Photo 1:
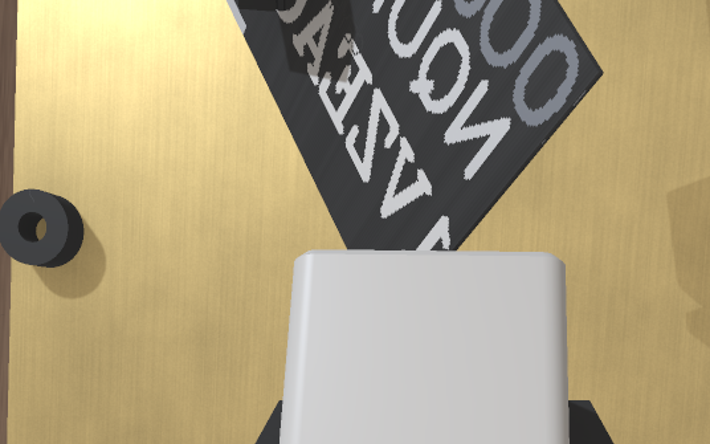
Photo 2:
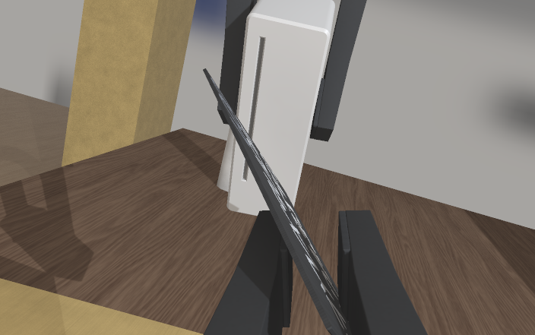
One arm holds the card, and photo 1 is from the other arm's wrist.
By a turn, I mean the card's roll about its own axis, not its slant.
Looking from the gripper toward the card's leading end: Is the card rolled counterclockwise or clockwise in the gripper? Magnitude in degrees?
counterclockwise, 22 degrees

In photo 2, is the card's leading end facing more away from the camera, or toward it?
away

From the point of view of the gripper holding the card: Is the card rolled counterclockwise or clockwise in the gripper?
counterclockwise

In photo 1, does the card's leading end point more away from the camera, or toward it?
toward

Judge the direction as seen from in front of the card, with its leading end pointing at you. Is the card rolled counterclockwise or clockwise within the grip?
clockwise
